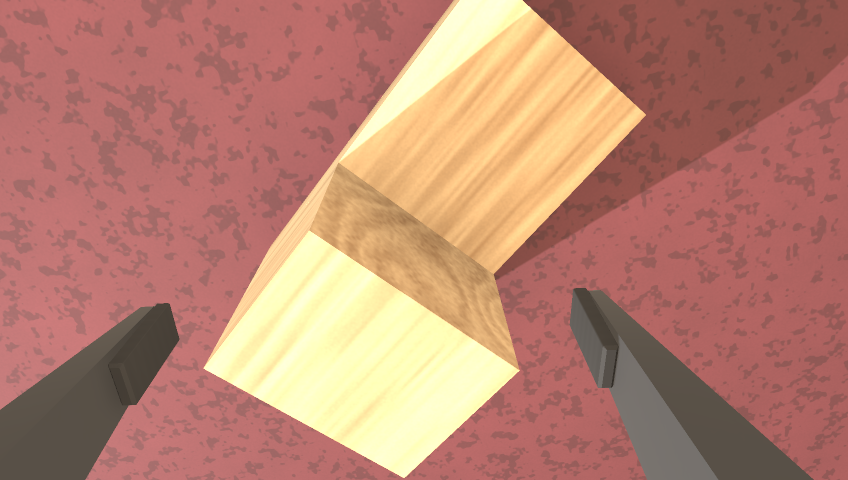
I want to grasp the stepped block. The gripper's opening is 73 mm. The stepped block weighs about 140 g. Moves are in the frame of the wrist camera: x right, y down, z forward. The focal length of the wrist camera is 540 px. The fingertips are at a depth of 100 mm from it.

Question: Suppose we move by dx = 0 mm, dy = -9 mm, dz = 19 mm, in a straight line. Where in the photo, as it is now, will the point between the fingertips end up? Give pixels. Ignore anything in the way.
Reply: (379, 261)

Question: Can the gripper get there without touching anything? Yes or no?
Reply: Yes
